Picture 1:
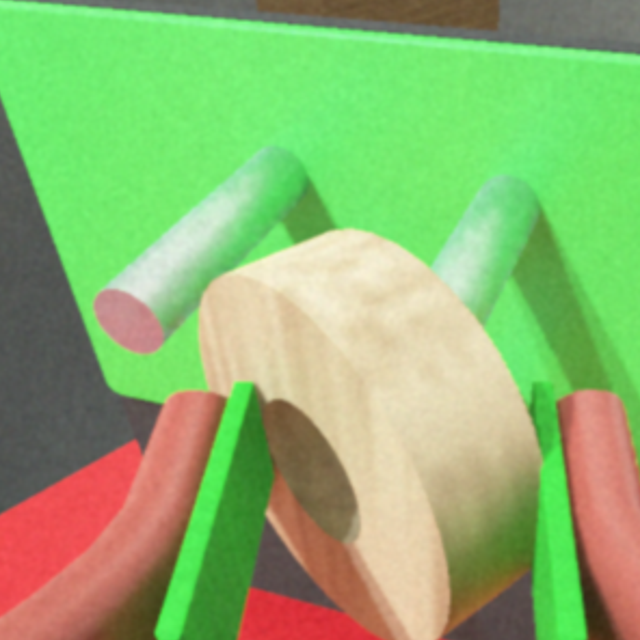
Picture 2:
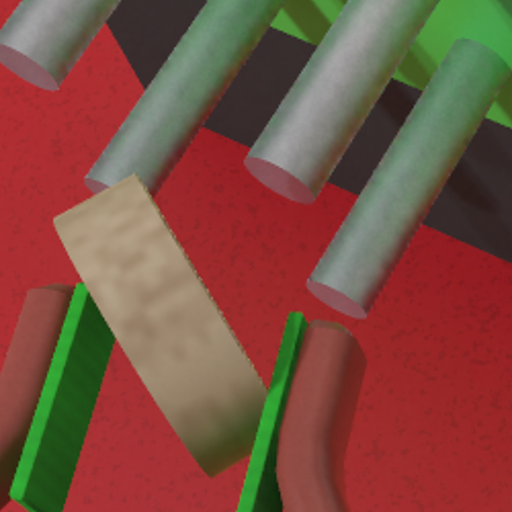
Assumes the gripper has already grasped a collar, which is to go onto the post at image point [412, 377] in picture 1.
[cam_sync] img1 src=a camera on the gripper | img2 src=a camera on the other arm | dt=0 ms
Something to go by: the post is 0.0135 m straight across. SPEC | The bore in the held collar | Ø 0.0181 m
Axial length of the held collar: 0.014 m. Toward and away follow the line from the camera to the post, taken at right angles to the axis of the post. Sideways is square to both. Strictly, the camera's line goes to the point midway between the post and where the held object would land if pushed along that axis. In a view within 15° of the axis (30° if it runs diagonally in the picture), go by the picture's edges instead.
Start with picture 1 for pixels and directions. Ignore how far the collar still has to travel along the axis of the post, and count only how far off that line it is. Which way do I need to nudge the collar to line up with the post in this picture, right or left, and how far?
Left, 1.9 mm
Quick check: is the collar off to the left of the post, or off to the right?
It's off to the right.
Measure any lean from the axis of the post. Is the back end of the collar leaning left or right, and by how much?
Left, 28°
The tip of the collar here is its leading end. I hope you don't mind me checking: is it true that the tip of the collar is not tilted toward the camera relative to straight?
No
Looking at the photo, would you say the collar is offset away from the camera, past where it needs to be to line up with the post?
No
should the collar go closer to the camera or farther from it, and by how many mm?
farther from the camera, 19.2 mm
